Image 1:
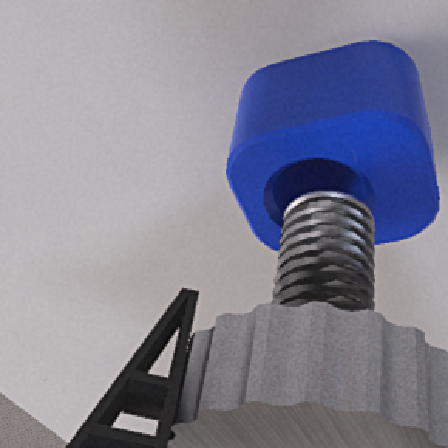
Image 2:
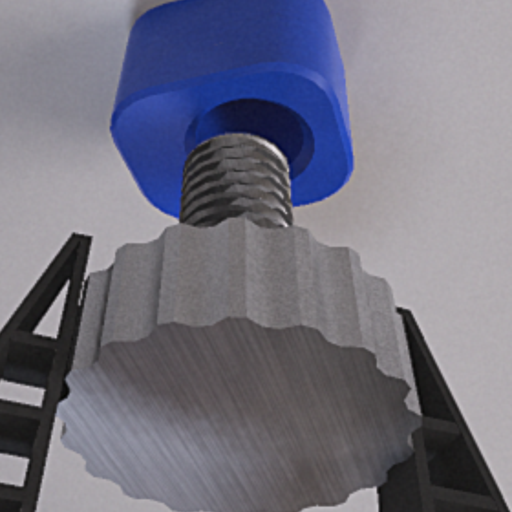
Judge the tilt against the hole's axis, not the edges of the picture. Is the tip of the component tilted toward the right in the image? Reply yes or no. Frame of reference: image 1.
yes

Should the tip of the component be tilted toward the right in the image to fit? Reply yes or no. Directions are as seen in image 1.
no

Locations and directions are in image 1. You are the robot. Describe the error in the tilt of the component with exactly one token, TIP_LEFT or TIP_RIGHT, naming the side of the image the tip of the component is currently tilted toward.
TIP_RIGHT

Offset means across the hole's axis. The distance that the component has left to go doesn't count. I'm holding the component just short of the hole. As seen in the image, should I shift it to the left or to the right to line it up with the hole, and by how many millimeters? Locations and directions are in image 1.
To the left, 2.3 mm

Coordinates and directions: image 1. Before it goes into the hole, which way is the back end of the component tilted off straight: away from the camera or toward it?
The back end is tilted 5° away from the camera.
